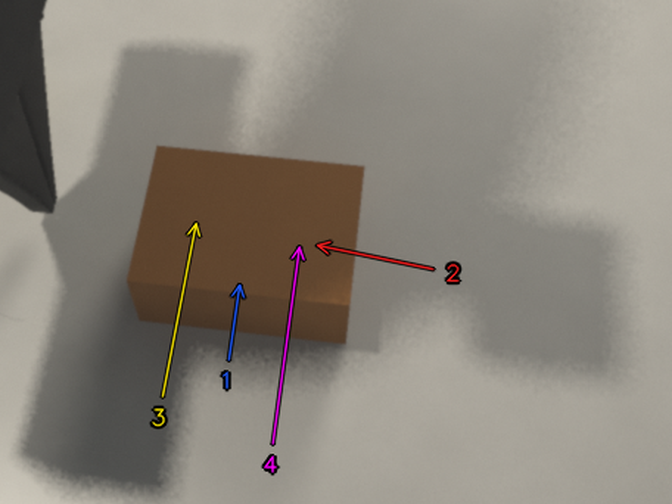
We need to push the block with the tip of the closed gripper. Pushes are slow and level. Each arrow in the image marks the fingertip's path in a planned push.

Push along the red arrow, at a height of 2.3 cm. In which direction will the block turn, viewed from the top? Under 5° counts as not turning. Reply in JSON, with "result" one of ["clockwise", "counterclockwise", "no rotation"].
{"result": "no rotation"}
